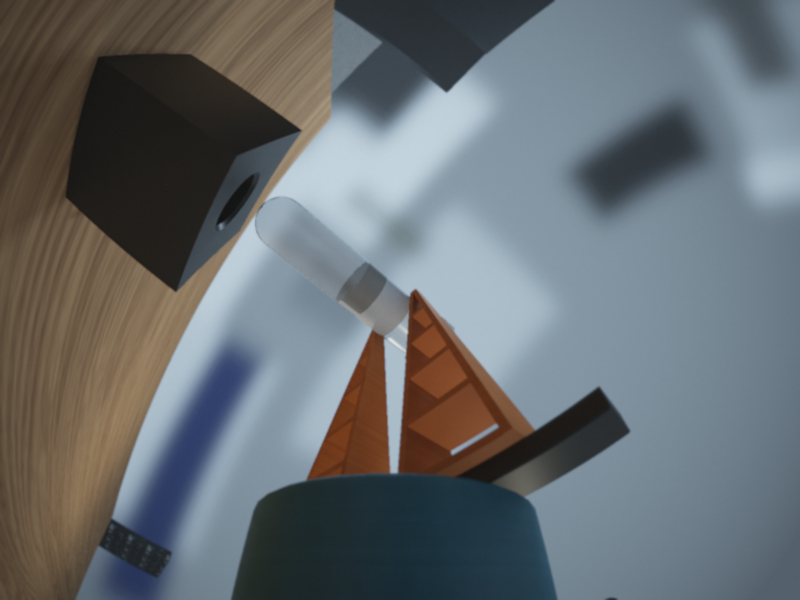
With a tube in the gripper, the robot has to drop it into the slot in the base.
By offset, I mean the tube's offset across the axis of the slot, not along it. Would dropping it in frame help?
Yes

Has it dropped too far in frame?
No

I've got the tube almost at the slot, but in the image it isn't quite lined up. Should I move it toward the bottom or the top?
bottom

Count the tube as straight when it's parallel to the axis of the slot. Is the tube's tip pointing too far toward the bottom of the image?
No

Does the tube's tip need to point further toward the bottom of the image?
Yes

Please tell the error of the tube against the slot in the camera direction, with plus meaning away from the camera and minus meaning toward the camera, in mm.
+16.7 mm

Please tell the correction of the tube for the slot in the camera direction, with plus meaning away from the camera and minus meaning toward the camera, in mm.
-16.7 mm
